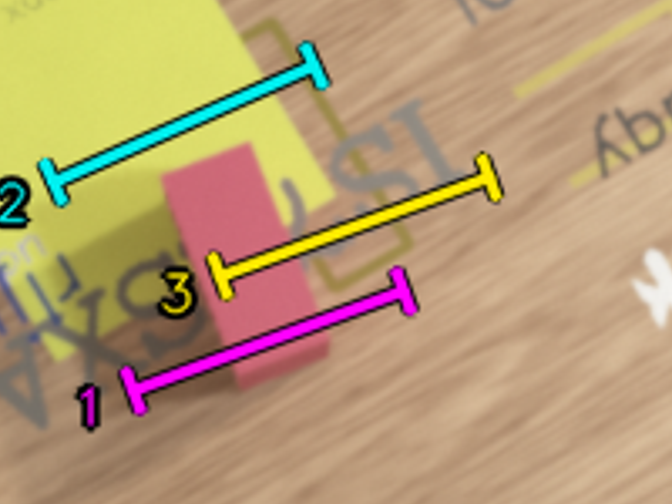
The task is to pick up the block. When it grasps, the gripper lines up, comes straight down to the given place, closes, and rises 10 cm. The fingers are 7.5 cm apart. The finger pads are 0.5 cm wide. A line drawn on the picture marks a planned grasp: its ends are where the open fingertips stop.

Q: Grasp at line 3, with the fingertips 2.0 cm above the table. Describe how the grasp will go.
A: A finger hits the block on the way in.
